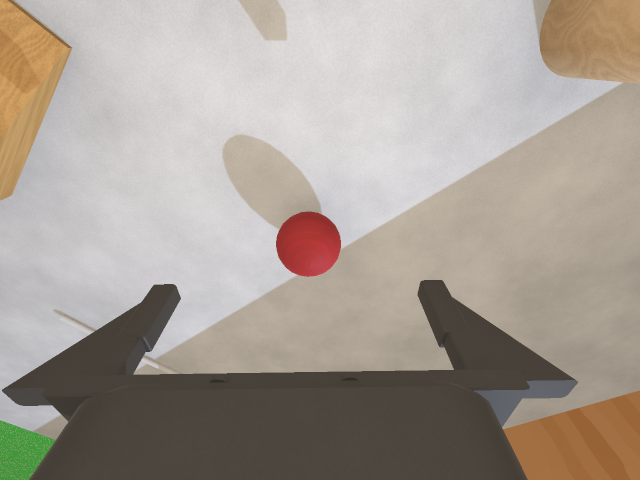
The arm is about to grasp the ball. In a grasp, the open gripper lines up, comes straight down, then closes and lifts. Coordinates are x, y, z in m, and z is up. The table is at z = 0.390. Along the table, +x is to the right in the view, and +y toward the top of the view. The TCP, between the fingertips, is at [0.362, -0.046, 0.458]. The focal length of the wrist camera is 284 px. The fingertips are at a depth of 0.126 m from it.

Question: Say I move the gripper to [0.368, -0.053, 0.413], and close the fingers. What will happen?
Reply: It's held firmly, and lifts cleanly.
